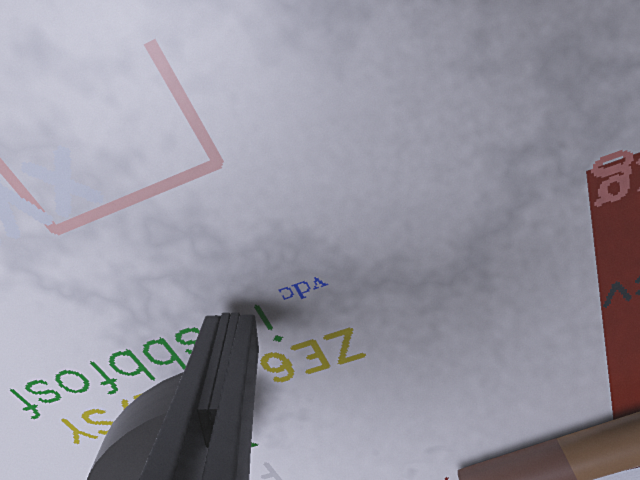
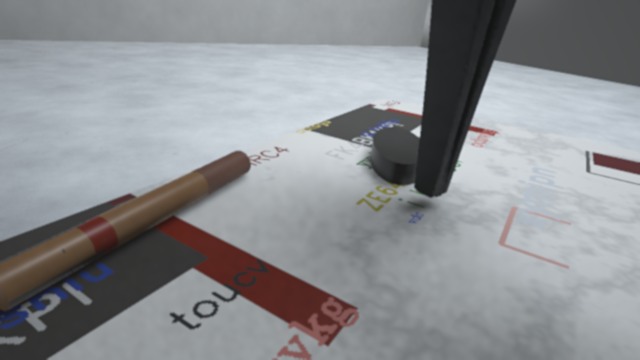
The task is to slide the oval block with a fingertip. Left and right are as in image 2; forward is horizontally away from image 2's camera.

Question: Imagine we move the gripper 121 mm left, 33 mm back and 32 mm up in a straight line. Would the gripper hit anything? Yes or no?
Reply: No
